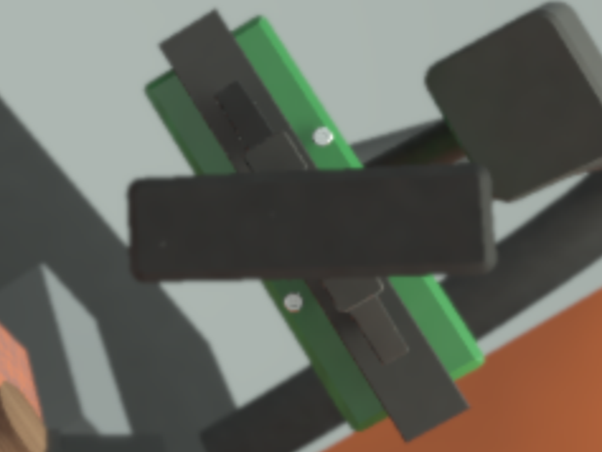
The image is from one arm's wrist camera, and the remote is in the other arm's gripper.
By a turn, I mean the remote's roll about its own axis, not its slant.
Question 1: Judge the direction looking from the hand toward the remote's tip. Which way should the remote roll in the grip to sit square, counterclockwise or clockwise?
Clockwise
